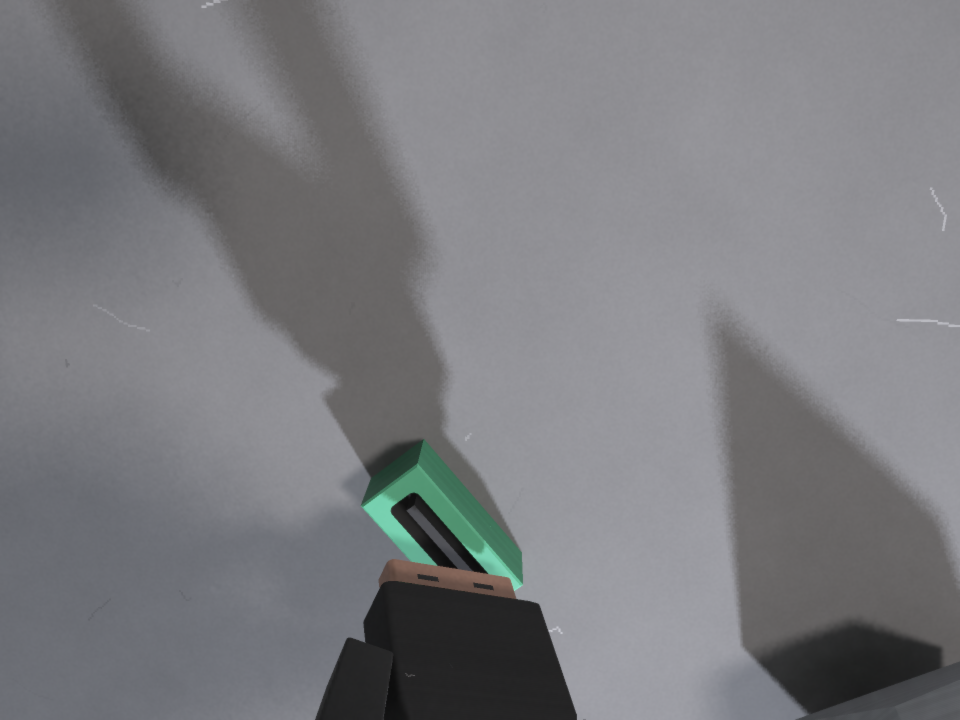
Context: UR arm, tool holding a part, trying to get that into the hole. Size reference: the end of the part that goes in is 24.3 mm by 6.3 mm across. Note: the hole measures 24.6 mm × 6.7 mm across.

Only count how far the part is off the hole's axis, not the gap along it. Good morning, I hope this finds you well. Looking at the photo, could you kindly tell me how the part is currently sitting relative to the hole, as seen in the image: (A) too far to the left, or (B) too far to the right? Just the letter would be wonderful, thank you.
B

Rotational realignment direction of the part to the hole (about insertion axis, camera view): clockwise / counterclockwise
clockwise

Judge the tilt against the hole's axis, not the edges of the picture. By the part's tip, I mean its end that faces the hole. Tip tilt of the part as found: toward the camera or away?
As found, the tip is tilted 14.6° toward the camera.

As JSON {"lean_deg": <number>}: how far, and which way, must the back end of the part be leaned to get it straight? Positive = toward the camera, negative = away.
{"lean_deg": 14.6}

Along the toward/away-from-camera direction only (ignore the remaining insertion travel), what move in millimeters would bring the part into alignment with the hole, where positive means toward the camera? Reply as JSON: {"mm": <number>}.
{"mm": 1.5}

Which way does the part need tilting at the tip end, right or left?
Right

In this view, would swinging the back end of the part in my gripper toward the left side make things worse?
No

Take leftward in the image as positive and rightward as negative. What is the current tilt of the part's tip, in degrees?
15.2°
